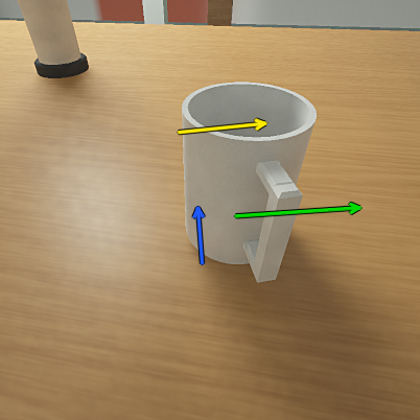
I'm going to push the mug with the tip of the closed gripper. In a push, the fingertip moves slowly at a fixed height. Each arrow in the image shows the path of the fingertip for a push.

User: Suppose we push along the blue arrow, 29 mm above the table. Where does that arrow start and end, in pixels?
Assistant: From [202, 263] to [197, 208]

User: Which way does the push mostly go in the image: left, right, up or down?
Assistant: up

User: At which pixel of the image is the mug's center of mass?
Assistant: [240, 188]

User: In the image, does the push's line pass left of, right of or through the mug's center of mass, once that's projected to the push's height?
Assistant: Left of it

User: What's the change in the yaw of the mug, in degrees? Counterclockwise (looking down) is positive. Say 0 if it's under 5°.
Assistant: -26
